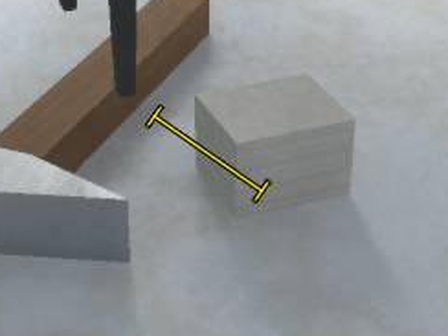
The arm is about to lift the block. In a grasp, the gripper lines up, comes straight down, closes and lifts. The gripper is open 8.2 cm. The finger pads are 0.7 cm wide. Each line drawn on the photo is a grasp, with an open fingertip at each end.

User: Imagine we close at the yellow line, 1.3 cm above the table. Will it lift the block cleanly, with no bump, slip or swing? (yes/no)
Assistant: no
